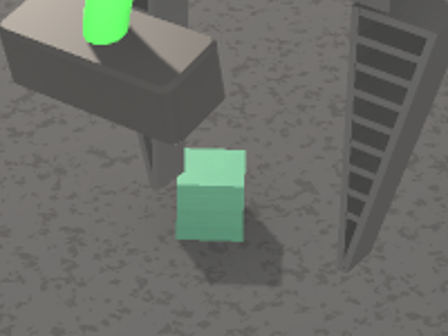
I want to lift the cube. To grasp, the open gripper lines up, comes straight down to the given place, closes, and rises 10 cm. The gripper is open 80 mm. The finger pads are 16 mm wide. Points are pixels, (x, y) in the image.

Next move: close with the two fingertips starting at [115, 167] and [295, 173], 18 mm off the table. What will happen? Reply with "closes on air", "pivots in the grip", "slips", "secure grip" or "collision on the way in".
secure grip
